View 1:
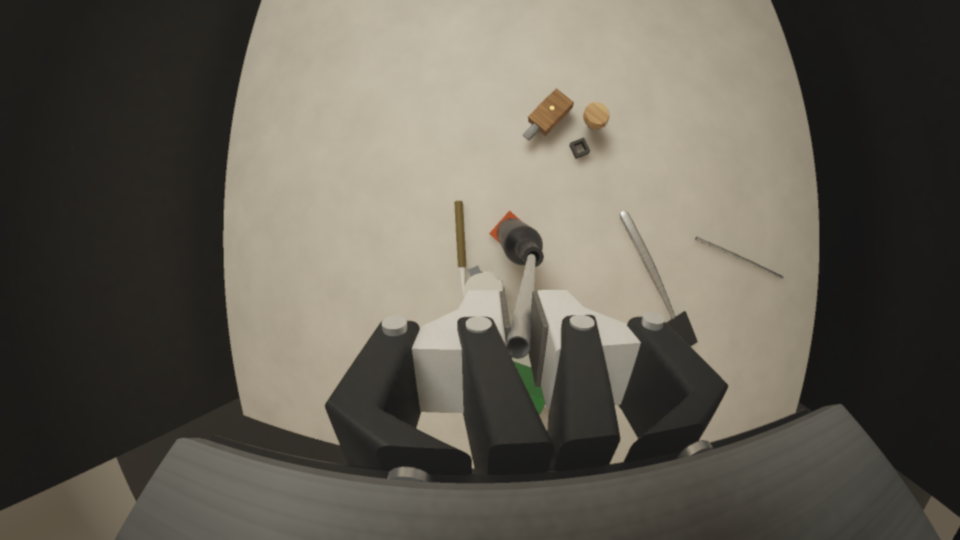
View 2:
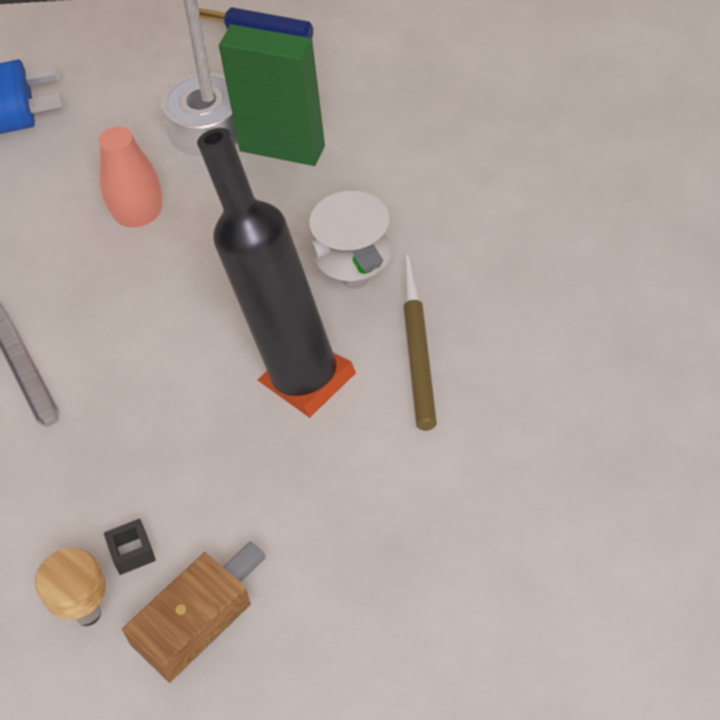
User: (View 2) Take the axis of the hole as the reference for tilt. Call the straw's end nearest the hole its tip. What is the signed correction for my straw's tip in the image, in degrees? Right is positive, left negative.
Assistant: 9°
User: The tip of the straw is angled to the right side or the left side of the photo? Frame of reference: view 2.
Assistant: It is angled to the left side.
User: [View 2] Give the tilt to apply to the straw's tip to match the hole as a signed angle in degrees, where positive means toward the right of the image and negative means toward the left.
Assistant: +9°
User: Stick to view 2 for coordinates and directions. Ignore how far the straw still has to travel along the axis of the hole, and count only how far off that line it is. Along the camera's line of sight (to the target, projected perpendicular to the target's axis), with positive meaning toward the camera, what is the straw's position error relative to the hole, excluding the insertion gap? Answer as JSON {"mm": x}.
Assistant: {"mm": 4}
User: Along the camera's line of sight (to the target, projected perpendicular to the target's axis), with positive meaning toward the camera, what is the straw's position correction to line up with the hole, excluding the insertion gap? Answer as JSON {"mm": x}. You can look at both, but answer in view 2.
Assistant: {"mm": -4}
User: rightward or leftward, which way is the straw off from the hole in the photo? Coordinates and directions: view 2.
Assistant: rightward
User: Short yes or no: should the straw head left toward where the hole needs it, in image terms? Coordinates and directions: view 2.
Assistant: Yes
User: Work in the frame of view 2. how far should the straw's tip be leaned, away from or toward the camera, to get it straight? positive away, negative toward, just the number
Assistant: -7°
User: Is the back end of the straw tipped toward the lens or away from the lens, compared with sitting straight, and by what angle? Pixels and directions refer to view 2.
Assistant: Toward the lens, 7°
